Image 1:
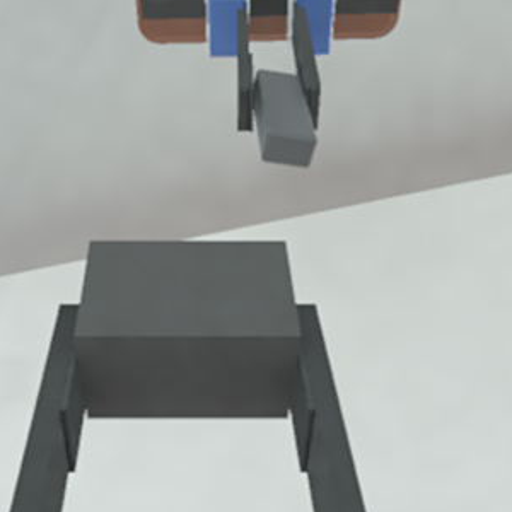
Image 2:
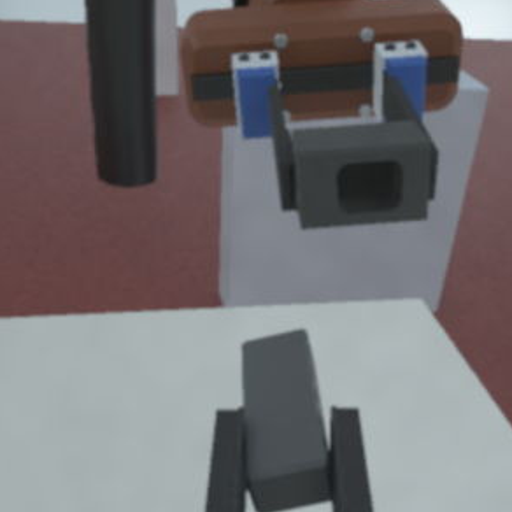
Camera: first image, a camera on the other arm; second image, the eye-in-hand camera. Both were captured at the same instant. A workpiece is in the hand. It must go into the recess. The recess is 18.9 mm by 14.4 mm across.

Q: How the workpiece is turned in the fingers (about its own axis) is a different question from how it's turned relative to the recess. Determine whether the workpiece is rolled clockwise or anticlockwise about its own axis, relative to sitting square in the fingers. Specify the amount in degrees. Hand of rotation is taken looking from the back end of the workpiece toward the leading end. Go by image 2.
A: 11.9 degrees anticlockwise

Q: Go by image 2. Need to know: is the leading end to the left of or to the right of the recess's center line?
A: left

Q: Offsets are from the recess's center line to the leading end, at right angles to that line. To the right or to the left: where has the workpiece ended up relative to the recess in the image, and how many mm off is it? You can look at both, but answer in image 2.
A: To the left, 32.5 mm

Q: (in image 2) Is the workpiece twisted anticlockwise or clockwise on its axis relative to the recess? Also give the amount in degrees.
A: 9.4 degrees anticlockwise

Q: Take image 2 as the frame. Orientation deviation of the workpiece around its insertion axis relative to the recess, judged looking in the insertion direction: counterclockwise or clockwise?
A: counterclockwise

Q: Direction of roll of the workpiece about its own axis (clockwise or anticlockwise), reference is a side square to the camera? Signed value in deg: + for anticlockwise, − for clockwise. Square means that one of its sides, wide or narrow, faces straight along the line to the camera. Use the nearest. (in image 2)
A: 8.4

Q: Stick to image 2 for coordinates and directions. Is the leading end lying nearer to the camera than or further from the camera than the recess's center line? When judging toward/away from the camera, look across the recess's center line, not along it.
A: further

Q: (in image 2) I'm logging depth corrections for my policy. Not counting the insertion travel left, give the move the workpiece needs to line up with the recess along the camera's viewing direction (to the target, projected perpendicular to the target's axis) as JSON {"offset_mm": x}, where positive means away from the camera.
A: {"offset_mm": -5.0}

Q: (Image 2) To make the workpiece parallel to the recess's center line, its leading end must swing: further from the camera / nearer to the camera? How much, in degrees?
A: 2.4 degrees further
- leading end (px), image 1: [289, 151]
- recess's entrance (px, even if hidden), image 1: [180, 279]
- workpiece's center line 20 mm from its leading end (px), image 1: [282, 119]
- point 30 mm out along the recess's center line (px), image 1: [181, 194]
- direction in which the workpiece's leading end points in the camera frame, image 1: [0.00, 0.66, -0.75]
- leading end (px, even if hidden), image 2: [278, 352]
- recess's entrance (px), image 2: [370, 187]
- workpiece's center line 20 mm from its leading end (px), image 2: [283, 406]
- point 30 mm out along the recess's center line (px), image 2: [387, 224]
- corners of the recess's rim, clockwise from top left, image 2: [336, 164], [403, 159], [402, 210], [337, 214]
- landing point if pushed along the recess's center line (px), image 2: [266, 236]
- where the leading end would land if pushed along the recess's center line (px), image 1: [322, 321]

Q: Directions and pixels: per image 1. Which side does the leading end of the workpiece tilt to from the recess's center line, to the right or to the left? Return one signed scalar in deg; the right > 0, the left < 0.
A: 0.4
